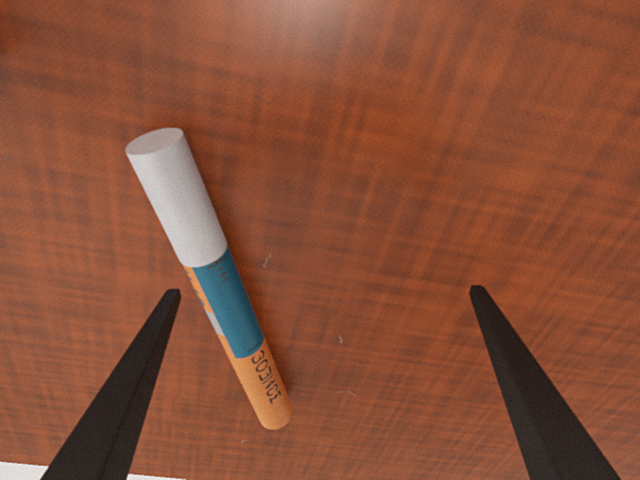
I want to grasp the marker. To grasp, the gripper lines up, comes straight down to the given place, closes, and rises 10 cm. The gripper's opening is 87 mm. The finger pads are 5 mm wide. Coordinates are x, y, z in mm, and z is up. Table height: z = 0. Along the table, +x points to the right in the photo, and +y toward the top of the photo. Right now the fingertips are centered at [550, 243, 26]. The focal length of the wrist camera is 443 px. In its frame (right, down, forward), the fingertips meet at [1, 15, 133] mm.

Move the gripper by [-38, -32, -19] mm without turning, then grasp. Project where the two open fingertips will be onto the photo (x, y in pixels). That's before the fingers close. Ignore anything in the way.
[107, 318] and [337, 315]

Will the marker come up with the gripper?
Yes

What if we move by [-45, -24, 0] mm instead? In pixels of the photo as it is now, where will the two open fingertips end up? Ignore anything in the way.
[60, 344] and [320, 341]

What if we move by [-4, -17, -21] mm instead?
[192, 285] and [433, 282]
